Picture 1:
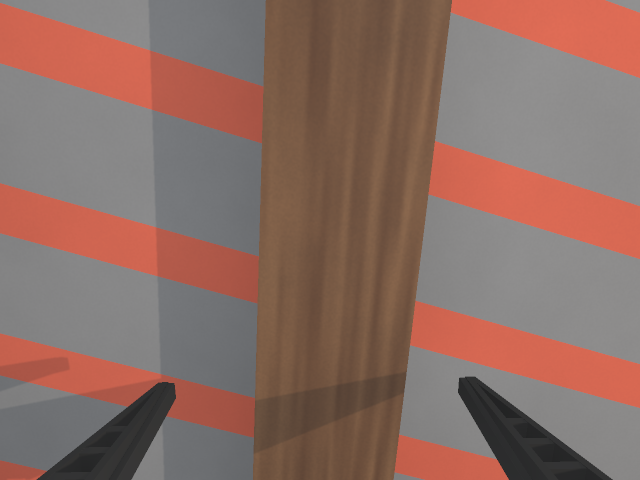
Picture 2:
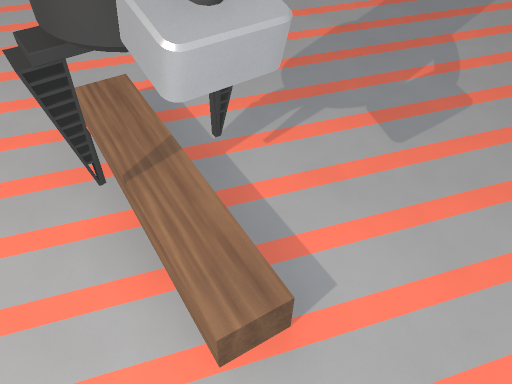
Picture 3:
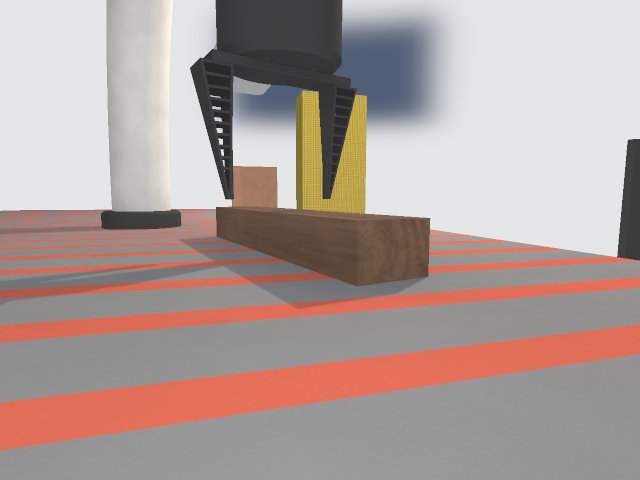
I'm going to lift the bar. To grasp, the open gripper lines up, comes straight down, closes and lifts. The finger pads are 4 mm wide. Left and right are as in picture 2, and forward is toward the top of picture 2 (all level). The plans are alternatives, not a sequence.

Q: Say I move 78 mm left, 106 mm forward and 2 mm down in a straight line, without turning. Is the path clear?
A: Yes

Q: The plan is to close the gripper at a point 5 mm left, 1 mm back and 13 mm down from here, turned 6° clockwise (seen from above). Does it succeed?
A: Yes

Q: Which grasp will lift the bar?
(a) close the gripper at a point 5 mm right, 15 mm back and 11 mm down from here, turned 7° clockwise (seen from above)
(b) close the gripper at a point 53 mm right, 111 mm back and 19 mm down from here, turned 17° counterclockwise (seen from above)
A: (a)

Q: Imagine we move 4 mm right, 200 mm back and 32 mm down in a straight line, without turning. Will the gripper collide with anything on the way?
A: Yes

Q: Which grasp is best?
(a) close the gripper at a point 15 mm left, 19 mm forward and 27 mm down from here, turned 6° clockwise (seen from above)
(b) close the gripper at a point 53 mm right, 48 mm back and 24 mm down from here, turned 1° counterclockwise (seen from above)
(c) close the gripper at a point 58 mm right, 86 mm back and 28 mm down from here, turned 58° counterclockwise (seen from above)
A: (a)

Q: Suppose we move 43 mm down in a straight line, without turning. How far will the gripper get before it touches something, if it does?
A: About 37 mm

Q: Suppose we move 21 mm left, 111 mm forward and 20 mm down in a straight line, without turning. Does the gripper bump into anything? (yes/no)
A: yes

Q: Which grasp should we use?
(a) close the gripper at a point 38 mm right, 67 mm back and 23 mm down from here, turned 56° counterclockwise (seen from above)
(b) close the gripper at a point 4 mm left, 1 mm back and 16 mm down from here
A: (b)

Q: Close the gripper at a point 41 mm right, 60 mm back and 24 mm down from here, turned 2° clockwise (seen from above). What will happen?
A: It's held firmly, and lifts cleanly.

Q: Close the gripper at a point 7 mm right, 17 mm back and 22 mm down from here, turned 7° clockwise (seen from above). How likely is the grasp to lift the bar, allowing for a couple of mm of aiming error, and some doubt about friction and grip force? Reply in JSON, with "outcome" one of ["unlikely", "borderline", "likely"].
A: {"outcome": "likely"}
